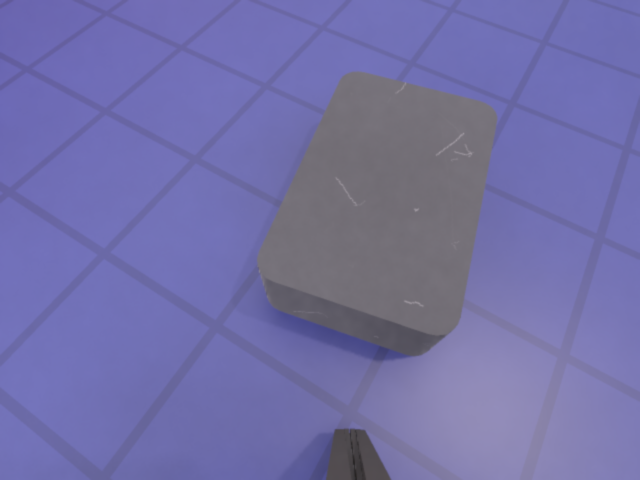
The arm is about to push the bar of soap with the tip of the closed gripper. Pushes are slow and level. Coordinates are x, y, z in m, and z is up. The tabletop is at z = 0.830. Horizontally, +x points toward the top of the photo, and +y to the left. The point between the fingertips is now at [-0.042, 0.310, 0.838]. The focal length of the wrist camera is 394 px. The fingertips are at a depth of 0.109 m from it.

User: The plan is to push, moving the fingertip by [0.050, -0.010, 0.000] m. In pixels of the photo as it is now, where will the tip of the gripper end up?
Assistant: [373, 268]

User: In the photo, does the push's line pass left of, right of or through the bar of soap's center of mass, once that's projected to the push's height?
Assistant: Through it

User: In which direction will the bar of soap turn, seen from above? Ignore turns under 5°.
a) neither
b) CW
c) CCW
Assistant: a
